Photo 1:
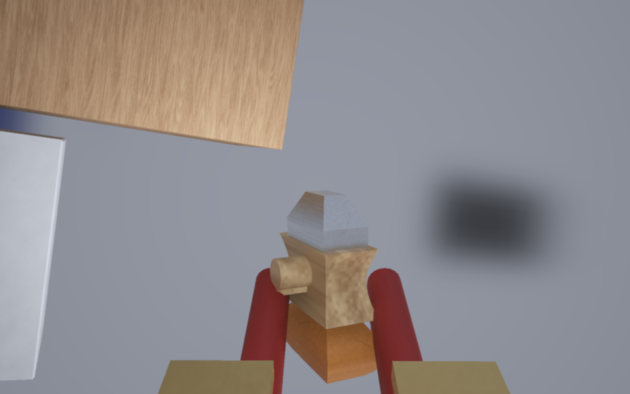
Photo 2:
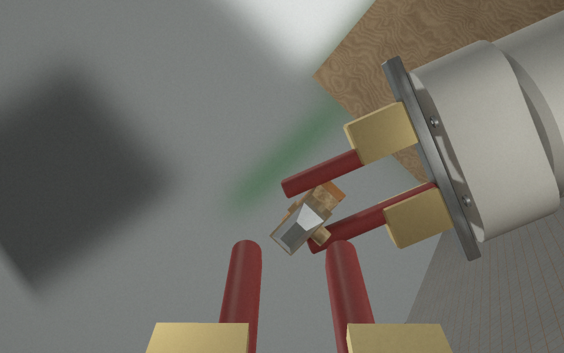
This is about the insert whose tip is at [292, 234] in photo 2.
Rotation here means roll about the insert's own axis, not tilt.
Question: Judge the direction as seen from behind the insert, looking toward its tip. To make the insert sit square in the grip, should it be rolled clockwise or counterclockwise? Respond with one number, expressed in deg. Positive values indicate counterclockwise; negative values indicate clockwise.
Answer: 24
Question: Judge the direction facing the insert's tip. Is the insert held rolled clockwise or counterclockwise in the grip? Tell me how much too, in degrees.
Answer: Counterclockwise, 24 degrees
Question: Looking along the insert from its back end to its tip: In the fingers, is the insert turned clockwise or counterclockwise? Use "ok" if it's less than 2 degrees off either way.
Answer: Clockwise
